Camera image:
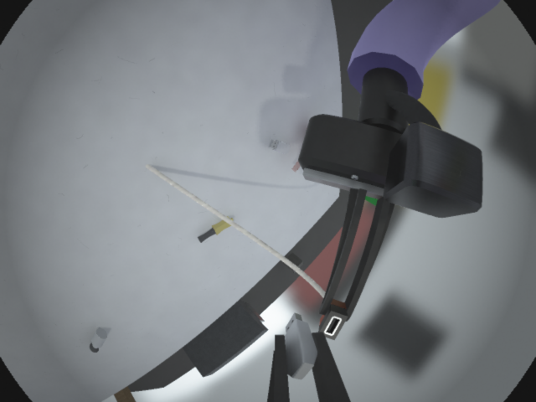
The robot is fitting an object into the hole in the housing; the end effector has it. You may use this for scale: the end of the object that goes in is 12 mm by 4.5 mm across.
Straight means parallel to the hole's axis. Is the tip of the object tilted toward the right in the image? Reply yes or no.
no
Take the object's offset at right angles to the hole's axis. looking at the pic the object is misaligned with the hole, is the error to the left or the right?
to the left
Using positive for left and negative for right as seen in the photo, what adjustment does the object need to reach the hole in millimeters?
-25.2 mm
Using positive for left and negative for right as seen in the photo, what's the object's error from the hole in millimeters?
+25.2 mm
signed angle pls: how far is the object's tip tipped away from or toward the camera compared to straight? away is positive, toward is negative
-3°
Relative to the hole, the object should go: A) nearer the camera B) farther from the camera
B
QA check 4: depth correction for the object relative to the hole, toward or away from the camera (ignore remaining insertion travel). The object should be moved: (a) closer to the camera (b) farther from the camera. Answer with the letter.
b
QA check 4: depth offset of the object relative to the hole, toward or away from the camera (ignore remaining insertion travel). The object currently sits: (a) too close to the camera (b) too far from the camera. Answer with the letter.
a
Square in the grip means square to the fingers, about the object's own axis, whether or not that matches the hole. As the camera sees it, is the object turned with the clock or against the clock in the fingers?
with
